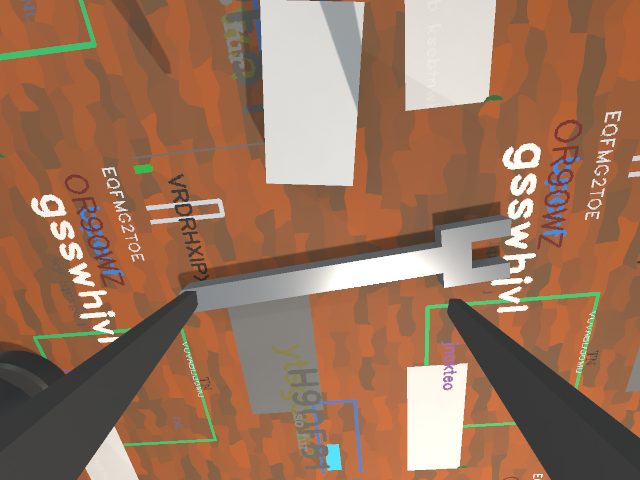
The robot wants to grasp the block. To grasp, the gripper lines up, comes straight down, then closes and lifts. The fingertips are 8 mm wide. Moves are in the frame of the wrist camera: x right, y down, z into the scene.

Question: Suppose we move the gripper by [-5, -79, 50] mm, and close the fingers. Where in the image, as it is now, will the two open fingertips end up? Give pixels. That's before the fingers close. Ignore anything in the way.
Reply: [227, 147] and [399, 150]

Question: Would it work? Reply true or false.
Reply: true
